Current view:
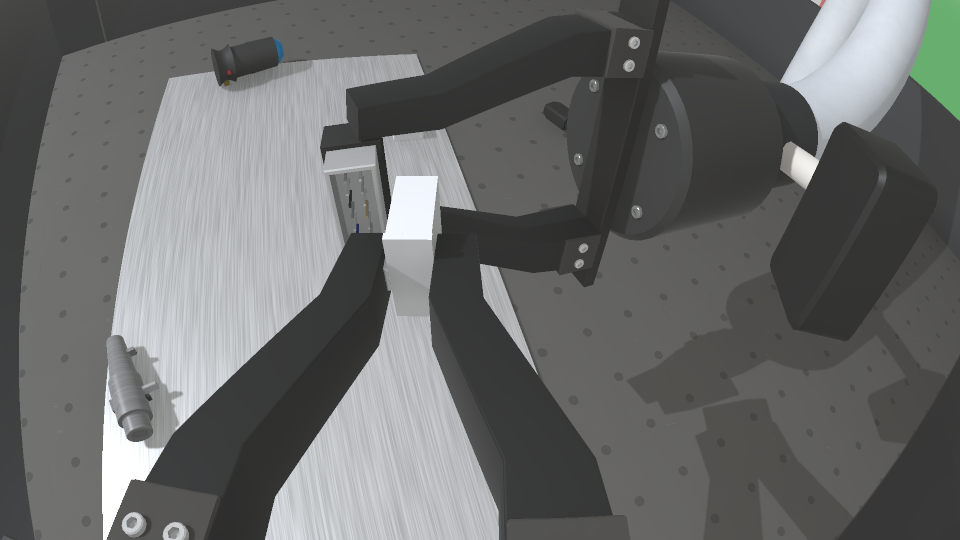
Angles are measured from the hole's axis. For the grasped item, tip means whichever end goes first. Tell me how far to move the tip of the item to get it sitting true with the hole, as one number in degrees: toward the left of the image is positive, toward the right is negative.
10°
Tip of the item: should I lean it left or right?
Left.
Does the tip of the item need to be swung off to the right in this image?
No.
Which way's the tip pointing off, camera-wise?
Toward the camera.
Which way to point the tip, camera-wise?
Away from the camera.
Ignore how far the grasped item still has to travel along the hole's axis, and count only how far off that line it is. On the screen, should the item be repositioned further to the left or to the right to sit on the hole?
It should be repositioned further to the left.
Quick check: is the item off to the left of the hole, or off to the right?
It's off to the right.
